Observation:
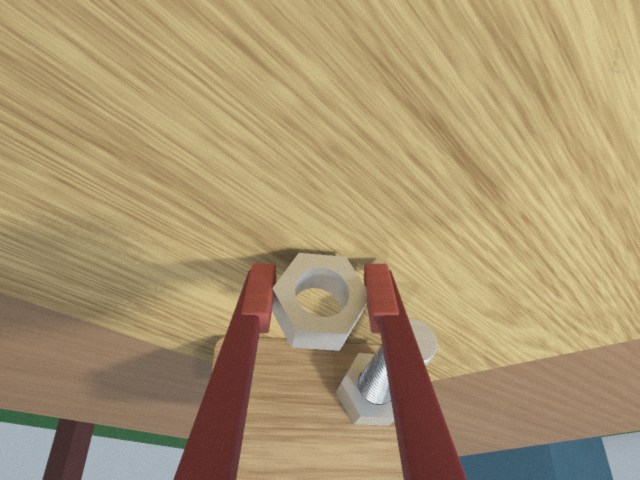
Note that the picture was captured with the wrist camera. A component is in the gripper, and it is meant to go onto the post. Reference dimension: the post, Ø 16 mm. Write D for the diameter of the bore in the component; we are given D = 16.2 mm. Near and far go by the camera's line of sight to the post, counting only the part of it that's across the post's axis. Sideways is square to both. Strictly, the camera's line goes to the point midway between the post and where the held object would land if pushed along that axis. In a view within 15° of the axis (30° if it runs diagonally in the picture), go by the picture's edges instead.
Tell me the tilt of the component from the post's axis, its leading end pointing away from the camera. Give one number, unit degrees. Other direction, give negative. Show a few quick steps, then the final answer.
Leading end at (315, 310)
10 mm back along its center line: (320, 297)
If it were straight, that would be at (320, 297)
The difference has a component of 0.0 px towards the camera
At about 2.97 px/mm, that's 0.0 / 2.97 = 0.0 mm
Its back end leans asin(0.0 / 10) = 0° that way
Answer: 0
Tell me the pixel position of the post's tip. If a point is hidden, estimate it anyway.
(414, 339)
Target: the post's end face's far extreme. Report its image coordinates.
(423, 322)
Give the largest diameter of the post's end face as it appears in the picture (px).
47
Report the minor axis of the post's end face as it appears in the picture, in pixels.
39
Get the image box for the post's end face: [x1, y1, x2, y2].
[392, 318, 436, 361]
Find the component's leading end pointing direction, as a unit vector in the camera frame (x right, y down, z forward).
[-0.15, 0.53, 0.83]
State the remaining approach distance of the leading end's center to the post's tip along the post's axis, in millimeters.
1.4 mm
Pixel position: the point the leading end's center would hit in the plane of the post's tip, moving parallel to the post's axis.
(315, 312)
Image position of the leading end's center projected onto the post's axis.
(416, 338)
